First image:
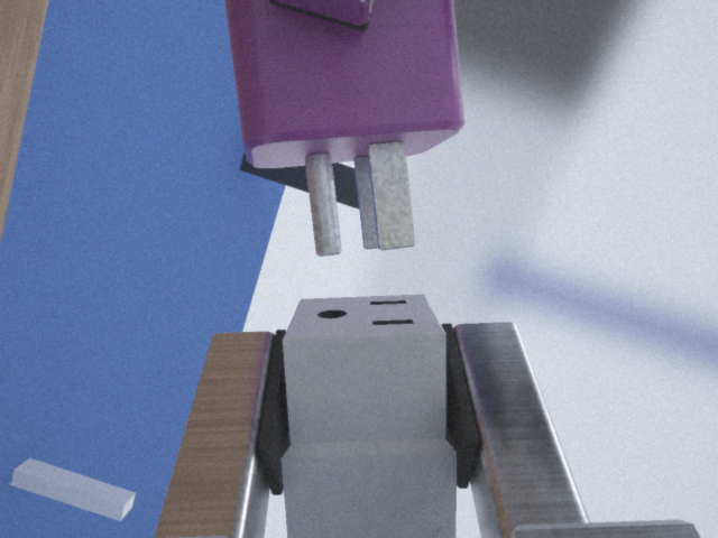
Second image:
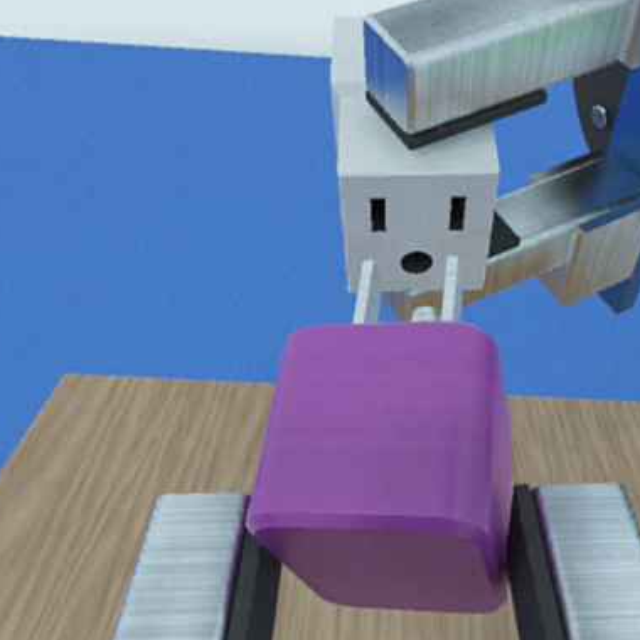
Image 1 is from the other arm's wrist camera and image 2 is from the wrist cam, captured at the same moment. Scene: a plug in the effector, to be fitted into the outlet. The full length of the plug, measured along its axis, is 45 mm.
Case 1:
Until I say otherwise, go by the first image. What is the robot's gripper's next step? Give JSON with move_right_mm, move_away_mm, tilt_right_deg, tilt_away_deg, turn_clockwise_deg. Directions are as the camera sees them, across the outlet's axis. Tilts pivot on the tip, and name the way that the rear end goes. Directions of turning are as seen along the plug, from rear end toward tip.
{"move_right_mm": 0.0, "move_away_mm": 0.0, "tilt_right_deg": 4, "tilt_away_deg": -8, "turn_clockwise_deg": 11}
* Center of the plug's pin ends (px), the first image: [361, 251]
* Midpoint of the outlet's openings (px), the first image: [363, 312]
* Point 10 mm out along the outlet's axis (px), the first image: [361, 260]
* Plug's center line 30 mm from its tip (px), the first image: [342, 85]
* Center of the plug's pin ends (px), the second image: [420, 291]
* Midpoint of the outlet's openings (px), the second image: [417, 237]
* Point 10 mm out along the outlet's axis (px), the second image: [419, 282]
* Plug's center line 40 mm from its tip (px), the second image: [392, 536]
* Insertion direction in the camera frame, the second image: [-0.03, -0.83, 0.56]
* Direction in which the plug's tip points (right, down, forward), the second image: [0.10, -0.86, 0.50]
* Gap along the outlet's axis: 11.7 mm
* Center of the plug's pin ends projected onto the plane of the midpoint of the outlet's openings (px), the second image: [417, 237]
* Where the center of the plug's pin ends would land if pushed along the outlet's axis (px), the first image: [363, 312]
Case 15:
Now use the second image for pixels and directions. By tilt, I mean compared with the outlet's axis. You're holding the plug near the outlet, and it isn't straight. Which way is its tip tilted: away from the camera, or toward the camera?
toward
